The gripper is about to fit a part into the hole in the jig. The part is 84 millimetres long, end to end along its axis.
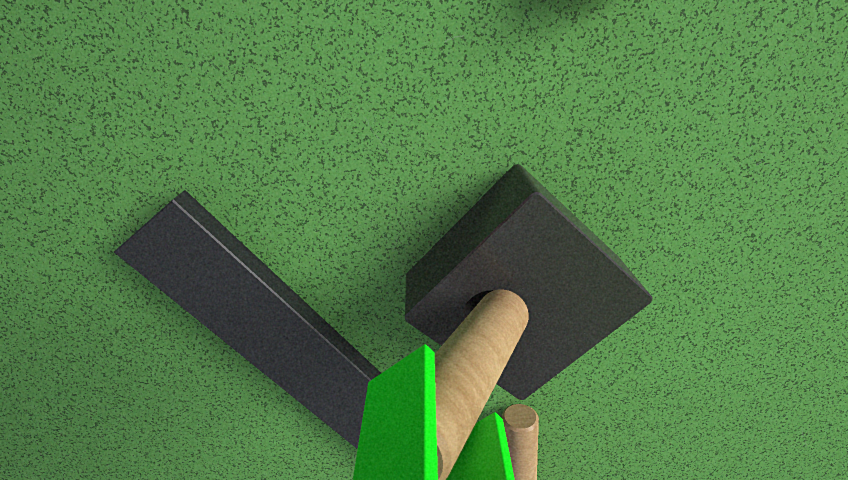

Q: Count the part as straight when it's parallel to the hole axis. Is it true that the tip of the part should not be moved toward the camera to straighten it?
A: No
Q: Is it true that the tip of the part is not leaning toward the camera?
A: Yes
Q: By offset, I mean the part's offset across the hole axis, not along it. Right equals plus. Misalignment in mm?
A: 5.2 mm
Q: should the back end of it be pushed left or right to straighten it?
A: right
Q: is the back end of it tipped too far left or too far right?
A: left
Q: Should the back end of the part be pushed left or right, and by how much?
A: Right, 20°
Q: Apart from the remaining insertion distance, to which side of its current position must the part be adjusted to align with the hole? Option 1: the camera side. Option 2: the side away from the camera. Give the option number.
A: 2
